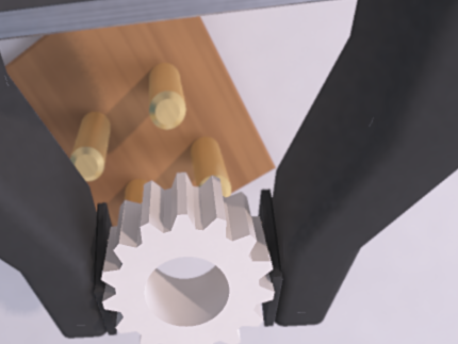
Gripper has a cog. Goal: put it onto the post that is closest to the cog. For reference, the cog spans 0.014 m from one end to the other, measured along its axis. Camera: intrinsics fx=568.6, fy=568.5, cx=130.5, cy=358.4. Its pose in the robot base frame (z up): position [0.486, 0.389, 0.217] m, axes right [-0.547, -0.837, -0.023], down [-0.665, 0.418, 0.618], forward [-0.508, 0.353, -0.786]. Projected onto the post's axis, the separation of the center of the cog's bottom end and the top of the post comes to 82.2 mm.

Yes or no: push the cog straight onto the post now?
No. Tilt the cog's tail end 3° up in the image, pivoting on its leading end. Then guide it straight on.
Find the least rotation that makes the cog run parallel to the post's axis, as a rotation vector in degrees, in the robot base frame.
[3, 2, 0]
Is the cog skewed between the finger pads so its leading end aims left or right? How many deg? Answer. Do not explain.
0°
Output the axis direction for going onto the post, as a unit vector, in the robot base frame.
[0.00, 0.00, -1.00]
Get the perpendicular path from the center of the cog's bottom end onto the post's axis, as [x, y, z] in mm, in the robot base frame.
[0.7, 0.4, 0.0]
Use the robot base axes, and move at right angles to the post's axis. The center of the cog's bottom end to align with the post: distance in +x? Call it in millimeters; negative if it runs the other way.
1
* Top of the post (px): (167, 112)
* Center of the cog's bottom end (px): (185, 246)
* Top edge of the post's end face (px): (168, 99)
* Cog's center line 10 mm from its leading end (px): (186, 278)
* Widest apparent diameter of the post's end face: 26 px
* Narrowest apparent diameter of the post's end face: 24 px
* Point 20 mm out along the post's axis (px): (169, 133)
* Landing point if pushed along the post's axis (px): (170, 113)
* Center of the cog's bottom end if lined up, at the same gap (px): (181, 244)
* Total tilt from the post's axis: 4°
